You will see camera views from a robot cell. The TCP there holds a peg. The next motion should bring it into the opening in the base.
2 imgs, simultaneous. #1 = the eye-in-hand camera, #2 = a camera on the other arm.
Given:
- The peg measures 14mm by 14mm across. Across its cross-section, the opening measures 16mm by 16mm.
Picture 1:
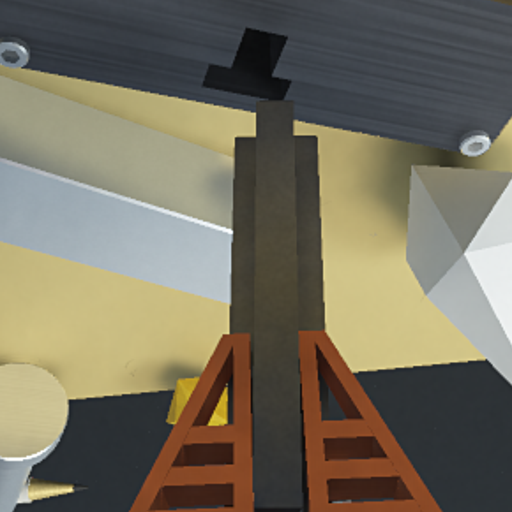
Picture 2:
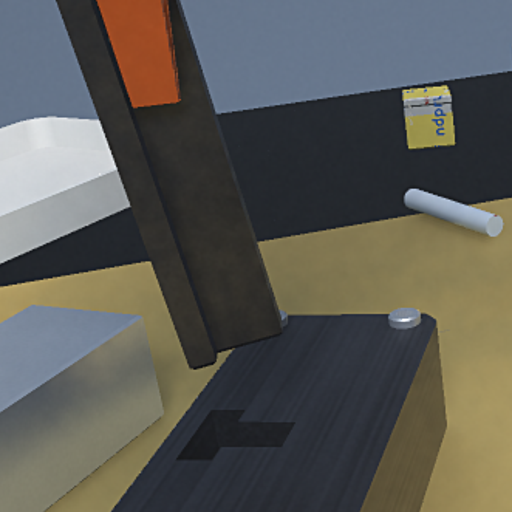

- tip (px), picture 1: (275, 123)
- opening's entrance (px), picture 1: (254, 64)
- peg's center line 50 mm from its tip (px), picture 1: (277, 428)
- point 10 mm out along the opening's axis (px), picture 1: (255, 102)
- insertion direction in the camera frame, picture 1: [-0.03, -0.75, 0.66]
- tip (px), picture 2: (238, 341)
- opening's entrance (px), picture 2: (241, 434)
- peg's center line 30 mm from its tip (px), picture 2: (174, 153)
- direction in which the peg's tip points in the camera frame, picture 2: [0.22, 0.89, 0.40]
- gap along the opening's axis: 18 mm
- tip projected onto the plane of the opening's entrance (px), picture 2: (256, 441)
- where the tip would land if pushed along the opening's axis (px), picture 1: (271, 53)
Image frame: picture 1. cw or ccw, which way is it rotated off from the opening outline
ccw
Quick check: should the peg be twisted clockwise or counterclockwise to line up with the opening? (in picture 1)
clockwise
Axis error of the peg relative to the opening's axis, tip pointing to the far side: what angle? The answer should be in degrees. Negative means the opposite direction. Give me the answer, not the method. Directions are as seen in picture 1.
-8
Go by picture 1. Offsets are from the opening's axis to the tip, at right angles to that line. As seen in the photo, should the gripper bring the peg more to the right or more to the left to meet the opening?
It should bring it more to the left.
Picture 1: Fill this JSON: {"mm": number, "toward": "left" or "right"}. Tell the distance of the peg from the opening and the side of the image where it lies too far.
{"mm": 3, "toward": "right"}
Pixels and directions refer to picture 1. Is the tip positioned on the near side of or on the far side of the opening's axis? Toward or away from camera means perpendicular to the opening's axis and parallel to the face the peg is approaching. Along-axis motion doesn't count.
near side
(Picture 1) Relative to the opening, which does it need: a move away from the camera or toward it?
away
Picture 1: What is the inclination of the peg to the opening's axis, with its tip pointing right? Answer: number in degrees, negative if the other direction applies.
2
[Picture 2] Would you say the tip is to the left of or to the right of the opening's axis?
right
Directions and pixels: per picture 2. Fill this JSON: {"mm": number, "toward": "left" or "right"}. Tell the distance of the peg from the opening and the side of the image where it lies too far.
{"mm": 2, "toward": "right"}
